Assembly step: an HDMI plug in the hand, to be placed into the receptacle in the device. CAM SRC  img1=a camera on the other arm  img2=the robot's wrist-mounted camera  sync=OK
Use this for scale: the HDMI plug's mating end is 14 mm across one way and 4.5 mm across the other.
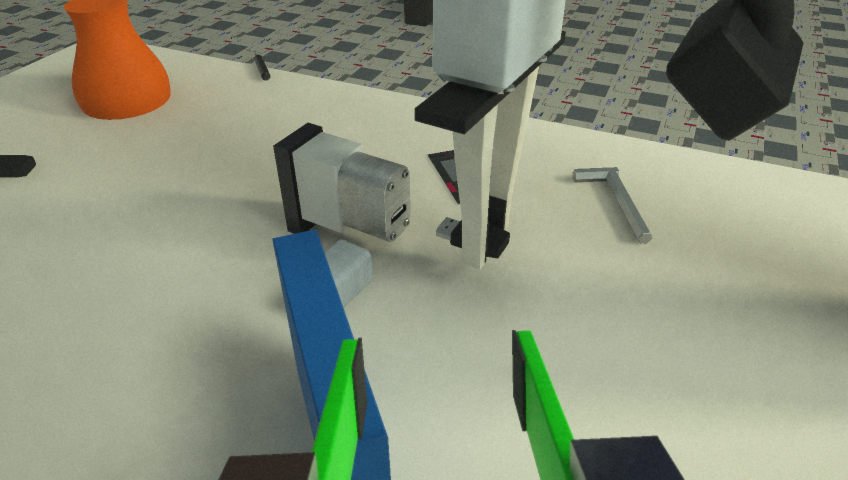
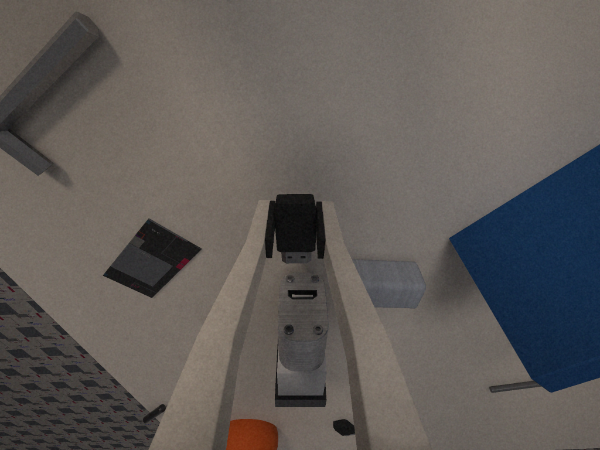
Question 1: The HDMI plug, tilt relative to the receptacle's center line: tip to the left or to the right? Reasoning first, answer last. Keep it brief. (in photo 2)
Tip at (296, 260)
30 mm back along its center line: (295, 208)
If it were straight, that would be at (297, 209)
The difference has a component of 2.5 px to the left
At about 2.4 px/mm, that's 2.5 / 2.4 = 1.0 mm
Its rear end leans asin(1.0 / 30) = 2° that way, so its tip points to the right
Answer: right
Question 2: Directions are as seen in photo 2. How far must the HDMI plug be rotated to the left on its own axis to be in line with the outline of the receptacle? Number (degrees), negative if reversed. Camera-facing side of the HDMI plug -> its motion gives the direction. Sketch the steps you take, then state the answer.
Across its tip, its midline runs from (281, 260) to (311, 260)
Matched to the receptacle, that would run from (281, 260) to (311, 260)
So it's rolled about 0°
Answer: 0
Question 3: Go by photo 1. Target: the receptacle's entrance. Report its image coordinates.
(398, 212)
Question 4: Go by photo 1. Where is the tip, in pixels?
(441, 225)
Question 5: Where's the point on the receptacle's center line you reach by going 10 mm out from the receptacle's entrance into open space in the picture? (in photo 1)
(414, 218)
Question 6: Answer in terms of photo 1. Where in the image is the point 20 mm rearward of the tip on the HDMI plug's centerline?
(476, 236)
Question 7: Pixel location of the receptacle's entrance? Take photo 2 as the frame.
(302, 294)
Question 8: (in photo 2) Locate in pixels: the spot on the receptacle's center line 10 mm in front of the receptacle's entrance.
(302, 282)
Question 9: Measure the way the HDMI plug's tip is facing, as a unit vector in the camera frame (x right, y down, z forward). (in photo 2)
[0.01, 0.79, 0.62]
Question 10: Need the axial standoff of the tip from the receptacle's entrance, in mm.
24.2
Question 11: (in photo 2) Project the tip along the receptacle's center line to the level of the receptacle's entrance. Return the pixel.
(295, 292)
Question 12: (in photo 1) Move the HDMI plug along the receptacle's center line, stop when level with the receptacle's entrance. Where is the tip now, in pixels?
(402, 211)
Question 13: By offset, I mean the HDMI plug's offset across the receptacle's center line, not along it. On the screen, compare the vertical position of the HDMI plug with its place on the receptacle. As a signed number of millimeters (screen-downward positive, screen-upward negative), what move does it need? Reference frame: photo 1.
+1.3 mm
